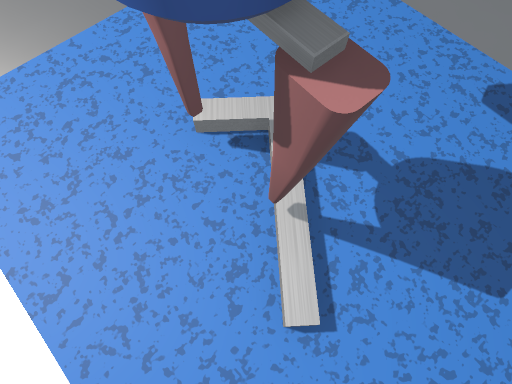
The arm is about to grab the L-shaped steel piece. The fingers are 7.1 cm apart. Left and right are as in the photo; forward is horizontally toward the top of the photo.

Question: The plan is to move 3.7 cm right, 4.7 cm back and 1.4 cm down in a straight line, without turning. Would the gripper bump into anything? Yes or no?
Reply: No
